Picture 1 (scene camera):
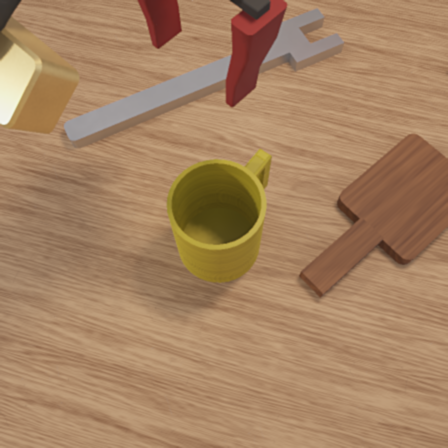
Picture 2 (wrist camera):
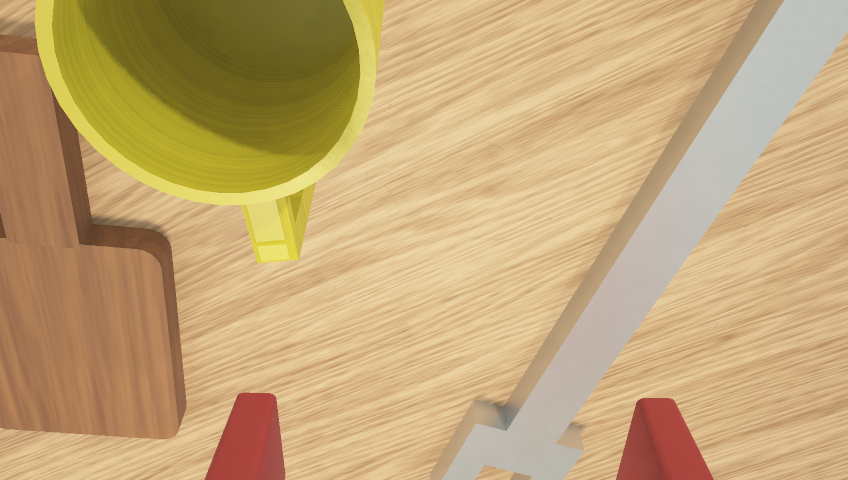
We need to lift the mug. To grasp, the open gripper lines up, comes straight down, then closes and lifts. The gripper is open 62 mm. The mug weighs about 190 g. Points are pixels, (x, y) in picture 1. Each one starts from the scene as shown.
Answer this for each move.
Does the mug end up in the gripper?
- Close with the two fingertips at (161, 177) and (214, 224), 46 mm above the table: Yes.
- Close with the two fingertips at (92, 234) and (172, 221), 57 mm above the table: No.
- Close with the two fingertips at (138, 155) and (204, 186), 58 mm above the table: No.
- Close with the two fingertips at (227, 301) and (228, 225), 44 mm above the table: Yes.
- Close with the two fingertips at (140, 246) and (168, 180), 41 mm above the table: No.
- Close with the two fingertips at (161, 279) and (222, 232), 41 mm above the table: Yes.
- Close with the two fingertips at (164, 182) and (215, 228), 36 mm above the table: Yes.
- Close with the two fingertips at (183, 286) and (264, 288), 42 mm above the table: No.
